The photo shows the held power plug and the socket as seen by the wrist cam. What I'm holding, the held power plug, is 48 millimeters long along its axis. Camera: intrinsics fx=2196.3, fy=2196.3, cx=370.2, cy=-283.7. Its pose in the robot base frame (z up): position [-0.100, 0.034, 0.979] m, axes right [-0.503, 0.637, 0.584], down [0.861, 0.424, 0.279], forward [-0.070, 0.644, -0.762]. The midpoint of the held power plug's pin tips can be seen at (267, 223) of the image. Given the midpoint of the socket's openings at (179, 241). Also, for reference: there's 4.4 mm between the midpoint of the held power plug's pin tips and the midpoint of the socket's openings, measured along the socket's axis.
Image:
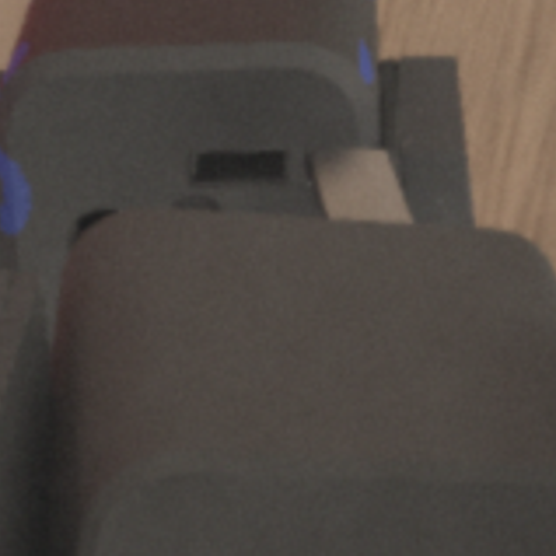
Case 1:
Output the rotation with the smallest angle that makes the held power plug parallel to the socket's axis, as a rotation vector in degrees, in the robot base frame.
[8, 6, 1]
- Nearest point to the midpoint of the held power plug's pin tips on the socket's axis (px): (174, 269)
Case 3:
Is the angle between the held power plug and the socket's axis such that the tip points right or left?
Left
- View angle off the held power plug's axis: 30.1 degrees
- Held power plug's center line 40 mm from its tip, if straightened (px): (241, 554)
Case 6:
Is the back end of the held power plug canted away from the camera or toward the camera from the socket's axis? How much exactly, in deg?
Toward, 1.4 degrees
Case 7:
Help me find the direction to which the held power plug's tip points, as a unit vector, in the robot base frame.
[-0.22, 0.38, -0.90]
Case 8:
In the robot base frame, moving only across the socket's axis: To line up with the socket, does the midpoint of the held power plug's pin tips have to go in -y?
Yes
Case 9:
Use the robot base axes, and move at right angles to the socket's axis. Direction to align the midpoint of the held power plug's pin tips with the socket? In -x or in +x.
+x
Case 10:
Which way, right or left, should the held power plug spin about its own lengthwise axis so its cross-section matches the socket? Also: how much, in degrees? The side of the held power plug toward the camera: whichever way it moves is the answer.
Left, 11.4 degrees
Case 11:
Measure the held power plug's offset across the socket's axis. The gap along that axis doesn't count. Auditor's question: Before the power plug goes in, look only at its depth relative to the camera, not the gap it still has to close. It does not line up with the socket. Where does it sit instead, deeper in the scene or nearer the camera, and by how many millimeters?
Nearer the camera, 5 mm
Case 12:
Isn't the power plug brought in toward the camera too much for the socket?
Yes
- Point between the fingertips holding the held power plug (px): (344, 416)
